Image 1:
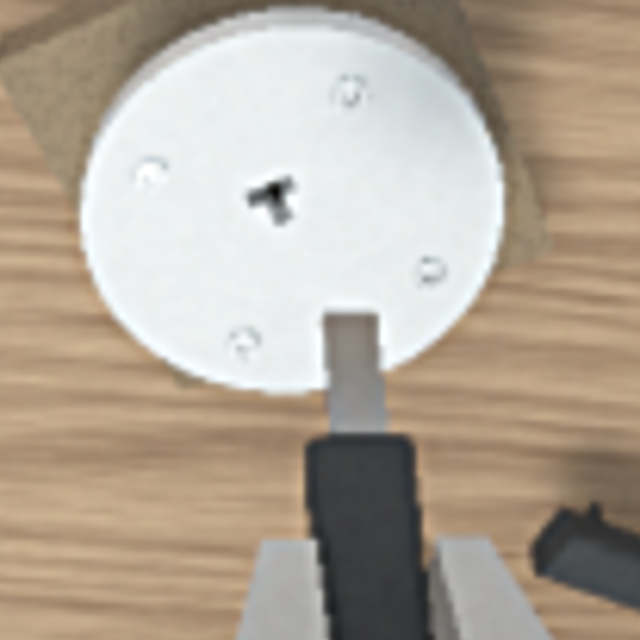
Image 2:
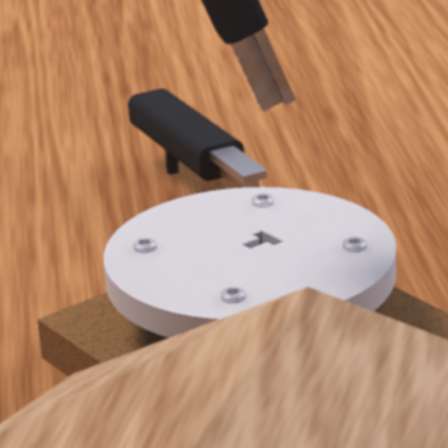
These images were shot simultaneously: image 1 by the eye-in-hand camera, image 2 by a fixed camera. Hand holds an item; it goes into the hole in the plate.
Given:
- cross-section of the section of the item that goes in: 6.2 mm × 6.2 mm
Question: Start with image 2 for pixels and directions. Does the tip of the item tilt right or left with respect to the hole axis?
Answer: Right

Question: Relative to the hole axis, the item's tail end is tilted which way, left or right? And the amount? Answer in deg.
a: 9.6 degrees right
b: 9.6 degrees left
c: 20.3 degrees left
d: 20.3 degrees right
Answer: c

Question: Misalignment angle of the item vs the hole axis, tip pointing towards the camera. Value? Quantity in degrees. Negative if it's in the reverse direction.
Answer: -5.9

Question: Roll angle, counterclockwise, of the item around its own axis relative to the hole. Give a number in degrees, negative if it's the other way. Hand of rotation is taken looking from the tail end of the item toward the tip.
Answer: -24.5

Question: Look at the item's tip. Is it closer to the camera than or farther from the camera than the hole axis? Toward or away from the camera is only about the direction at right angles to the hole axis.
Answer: Closer

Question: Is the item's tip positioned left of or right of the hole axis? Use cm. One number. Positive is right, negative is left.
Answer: 0.42

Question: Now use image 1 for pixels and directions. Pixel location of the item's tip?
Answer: [347, 324]

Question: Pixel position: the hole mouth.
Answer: [276, 204]

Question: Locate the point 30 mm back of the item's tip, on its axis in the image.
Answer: [367, 568]

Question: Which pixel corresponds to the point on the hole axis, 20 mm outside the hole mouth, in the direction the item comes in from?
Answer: [286, 292]

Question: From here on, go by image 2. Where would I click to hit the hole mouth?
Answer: [259, 240]

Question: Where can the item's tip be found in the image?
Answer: [276, 102]

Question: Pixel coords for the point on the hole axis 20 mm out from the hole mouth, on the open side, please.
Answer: [255, 145]

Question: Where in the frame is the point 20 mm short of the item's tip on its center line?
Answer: [233, 8]

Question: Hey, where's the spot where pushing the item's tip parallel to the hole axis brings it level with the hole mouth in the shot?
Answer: [282, 252]

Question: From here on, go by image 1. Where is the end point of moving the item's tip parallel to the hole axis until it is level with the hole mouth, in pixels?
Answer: [325, 186]
